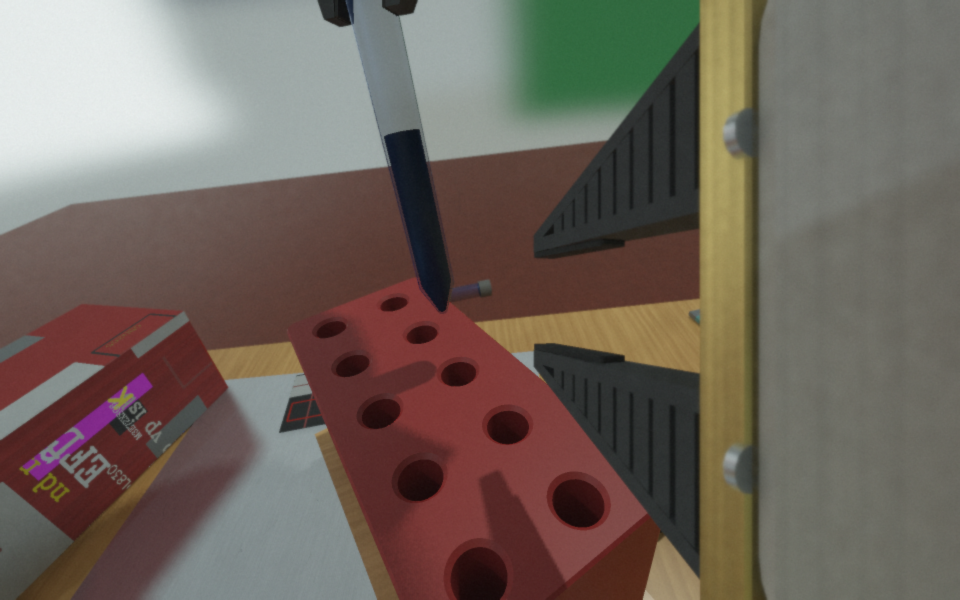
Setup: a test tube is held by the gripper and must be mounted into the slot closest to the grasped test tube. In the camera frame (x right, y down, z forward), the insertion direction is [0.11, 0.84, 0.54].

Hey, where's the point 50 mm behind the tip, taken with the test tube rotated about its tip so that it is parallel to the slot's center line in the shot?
[417, 170]

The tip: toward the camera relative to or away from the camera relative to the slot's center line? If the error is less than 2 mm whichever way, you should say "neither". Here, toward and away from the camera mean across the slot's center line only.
away

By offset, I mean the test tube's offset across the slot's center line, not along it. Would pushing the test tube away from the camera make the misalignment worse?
Yes

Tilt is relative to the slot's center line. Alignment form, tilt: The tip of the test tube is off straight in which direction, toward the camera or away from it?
The tip is off straight by 3° toward the camera.

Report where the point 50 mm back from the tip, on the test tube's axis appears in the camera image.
[410, 169]

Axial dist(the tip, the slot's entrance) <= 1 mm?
no

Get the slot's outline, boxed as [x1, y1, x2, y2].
[440, 359, 475, 383]

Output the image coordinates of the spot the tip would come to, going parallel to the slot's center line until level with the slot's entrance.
[451, 357]

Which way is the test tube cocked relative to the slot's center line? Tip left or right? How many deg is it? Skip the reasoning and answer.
right, 3 degrees

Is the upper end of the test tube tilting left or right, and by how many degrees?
Left, 3 degrees

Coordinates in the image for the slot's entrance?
[458, 371]

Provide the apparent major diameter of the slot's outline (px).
36 px

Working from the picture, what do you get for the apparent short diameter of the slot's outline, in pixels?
24 px

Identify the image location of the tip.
[443, 311]
